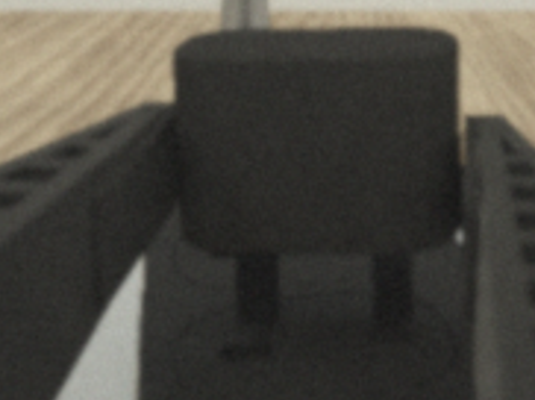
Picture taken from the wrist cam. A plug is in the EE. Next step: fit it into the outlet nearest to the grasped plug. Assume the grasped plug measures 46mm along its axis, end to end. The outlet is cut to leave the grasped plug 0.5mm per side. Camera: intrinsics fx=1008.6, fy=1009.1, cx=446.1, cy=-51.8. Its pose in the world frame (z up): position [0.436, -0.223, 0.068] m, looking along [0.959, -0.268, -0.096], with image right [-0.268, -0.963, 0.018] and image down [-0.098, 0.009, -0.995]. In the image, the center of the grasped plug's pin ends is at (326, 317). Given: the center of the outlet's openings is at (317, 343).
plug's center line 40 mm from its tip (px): (319, 78)
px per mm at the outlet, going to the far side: 3.1
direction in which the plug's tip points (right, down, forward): [0.01, 0.99, 0.13]
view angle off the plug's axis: 63°

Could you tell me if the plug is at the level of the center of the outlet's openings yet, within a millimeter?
yes
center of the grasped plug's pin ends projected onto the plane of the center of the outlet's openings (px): (326, 321)
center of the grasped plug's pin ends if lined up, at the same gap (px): (317, 339)
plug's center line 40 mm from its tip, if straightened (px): (328, 76)

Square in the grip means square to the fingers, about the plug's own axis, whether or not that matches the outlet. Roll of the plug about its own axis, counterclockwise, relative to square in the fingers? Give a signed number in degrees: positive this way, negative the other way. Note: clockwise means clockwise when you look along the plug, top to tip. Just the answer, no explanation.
0

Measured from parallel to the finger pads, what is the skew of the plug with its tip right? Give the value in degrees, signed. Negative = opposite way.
3

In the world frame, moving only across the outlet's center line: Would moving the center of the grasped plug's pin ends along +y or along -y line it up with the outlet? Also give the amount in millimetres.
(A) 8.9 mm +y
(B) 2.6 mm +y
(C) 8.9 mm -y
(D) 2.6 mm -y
B

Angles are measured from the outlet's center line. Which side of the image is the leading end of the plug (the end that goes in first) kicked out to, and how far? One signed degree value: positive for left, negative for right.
-2°

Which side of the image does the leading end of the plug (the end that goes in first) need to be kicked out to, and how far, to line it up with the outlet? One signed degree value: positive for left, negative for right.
2°

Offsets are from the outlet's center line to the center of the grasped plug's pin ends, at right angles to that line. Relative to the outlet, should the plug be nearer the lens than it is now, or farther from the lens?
Nearer

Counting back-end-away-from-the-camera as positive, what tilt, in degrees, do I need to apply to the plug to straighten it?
2 degrees

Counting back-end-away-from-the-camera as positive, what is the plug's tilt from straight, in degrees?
-2 degrees

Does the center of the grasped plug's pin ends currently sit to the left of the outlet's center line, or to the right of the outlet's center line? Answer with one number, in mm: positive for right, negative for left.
1.5

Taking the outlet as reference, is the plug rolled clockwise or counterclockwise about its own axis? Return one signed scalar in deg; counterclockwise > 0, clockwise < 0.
-16

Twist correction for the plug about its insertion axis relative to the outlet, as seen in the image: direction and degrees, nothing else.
counterclockwise 16°

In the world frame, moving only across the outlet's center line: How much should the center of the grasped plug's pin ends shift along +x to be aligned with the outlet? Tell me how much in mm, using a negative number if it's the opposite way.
-7.1

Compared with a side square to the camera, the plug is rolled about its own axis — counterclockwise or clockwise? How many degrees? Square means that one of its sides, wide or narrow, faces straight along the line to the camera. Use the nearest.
clockwise, 8°

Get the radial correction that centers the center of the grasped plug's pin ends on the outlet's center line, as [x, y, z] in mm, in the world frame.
[-7.1, 2.6, 0.0]

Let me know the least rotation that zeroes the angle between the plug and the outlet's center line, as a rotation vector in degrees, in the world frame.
[2, 2, 0]
